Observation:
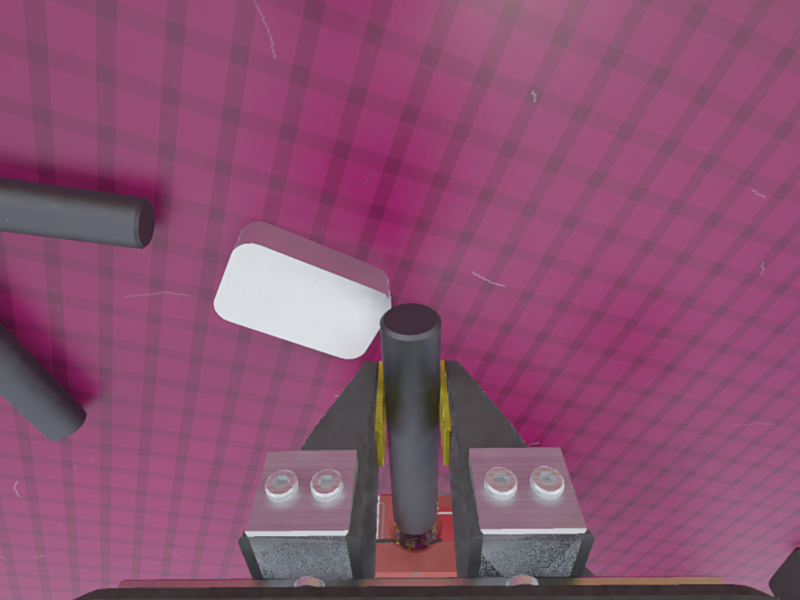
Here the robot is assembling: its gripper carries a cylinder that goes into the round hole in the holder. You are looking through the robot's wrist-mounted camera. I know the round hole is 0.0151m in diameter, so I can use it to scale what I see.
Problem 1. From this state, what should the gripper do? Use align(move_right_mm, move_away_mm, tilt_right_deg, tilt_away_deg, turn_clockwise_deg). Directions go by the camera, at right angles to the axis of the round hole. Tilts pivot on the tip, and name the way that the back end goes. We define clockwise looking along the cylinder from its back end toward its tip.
align(0.0, 0.0, 0, 0, 0)
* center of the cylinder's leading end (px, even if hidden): (415, 514)
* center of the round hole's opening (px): (415, 526)
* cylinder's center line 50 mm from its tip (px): (412, 410)
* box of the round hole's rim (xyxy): [393, 506, 437, 547]
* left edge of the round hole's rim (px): (393, 526)
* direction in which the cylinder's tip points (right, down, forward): [0.03, 0.83, 0.56]
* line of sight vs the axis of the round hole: 31°

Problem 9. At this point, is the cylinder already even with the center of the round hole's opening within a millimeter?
no
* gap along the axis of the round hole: 6.8 mm
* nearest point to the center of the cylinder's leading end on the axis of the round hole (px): (415, 514)
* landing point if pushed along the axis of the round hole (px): (415, 526)
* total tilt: 0°
